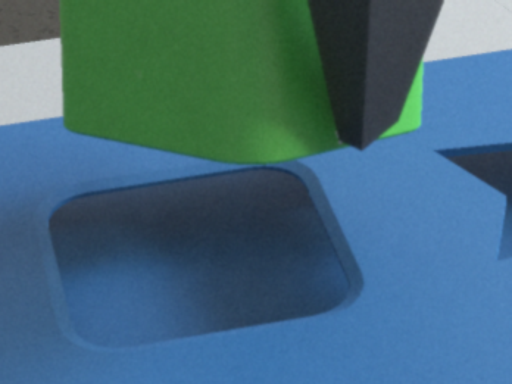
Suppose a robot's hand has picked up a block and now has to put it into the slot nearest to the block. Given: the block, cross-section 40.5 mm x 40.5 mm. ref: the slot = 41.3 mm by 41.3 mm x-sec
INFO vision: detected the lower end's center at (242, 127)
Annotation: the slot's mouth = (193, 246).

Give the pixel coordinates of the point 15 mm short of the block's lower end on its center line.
(243, 21)
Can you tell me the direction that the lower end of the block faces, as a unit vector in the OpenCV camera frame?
[-0.01, 0.93, 0.36]
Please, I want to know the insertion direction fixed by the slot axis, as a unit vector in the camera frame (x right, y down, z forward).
[0.04, 0.75, 0.66]
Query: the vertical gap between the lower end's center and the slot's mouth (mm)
19.7 mm
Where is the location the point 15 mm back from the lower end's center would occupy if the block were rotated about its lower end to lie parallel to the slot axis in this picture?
(237, 33)
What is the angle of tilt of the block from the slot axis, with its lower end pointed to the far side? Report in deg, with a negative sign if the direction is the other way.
-20
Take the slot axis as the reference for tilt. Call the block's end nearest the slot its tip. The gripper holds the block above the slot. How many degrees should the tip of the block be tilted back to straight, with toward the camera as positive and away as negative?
-20°
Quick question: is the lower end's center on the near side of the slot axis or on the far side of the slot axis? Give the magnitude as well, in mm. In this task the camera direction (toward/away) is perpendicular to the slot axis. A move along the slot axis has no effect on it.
far side, 0.9 mm
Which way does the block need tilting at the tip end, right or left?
Right
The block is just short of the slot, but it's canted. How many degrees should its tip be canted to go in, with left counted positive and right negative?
-4°
